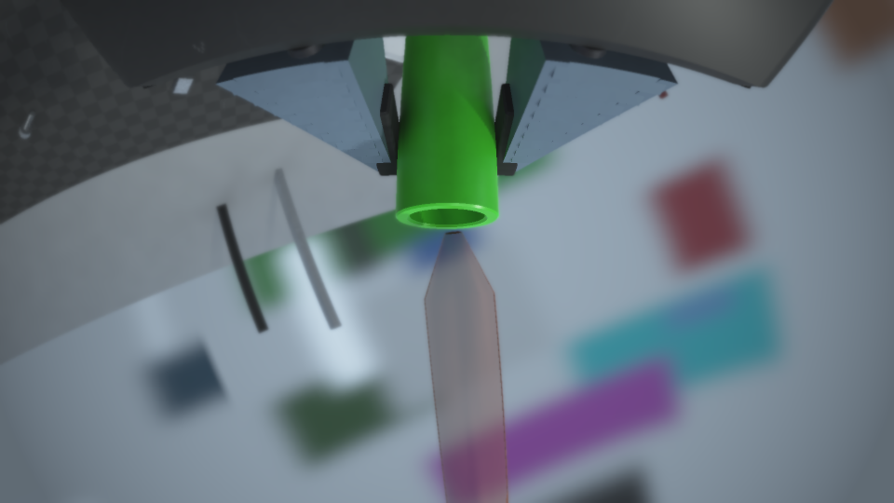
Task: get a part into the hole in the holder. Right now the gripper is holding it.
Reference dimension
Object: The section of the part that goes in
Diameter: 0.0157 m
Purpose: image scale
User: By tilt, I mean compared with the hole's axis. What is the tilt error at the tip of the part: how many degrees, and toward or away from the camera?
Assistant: 3° toward the camera
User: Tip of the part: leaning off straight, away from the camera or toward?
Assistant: Toward
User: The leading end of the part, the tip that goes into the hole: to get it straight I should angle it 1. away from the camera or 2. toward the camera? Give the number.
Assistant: 1
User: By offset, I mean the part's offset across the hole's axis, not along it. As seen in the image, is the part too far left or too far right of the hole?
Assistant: Too far right
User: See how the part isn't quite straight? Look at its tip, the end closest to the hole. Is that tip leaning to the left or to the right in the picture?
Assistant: Left
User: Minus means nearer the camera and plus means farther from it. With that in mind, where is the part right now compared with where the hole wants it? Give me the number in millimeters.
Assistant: +2 mm
